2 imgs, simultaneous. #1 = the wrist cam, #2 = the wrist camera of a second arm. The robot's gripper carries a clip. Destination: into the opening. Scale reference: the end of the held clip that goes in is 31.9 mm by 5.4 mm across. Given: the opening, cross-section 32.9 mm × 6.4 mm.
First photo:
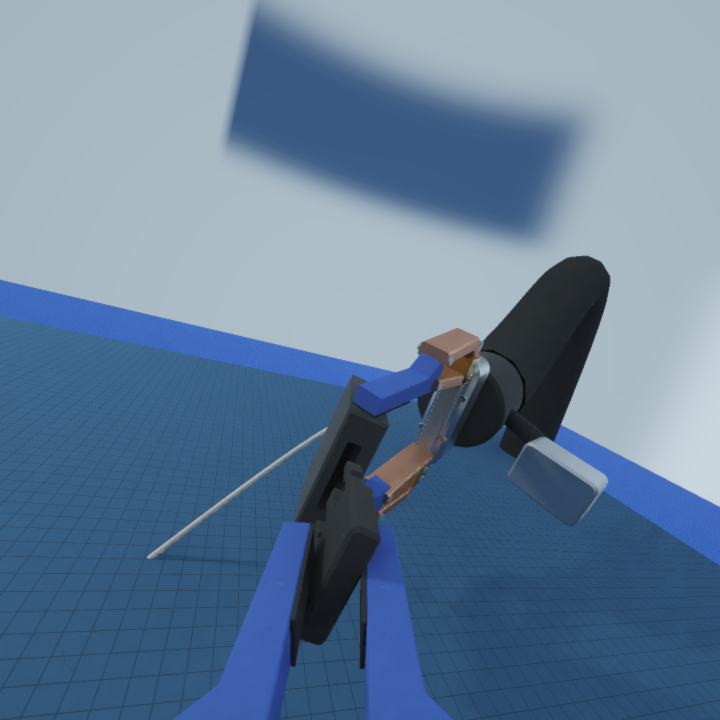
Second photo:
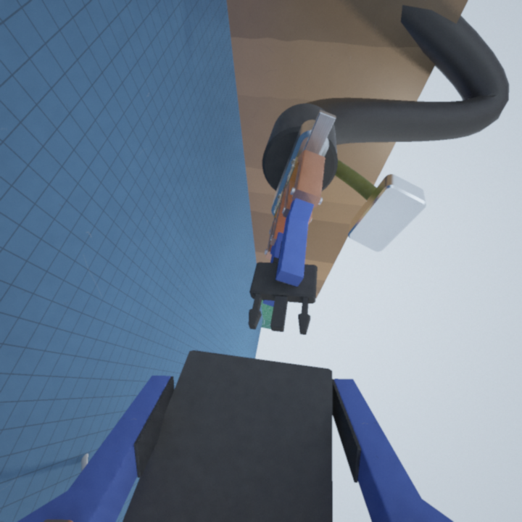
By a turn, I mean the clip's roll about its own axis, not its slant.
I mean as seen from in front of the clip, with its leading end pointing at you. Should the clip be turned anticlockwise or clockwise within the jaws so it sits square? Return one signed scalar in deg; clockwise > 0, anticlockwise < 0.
24

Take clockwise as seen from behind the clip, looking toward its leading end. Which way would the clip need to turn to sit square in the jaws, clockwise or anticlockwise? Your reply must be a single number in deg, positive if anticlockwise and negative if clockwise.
24

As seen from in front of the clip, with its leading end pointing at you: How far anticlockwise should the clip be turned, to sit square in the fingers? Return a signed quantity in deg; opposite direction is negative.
-24

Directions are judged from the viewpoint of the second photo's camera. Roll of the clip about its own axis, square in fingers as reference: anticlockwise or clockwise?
anticlockwise
